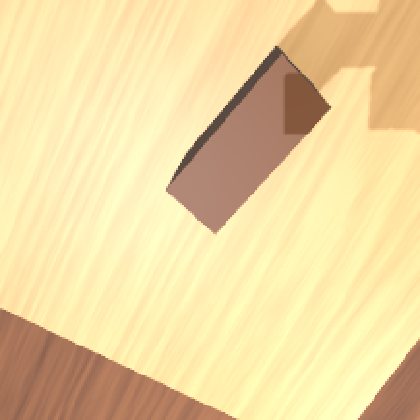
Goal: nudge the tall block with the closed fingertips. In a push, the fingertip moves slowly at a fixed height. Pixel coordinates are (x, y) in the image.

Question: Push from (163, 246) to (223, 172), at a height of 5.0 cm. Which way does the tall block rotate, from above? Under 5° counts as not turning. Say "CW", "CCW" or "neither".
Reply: neither
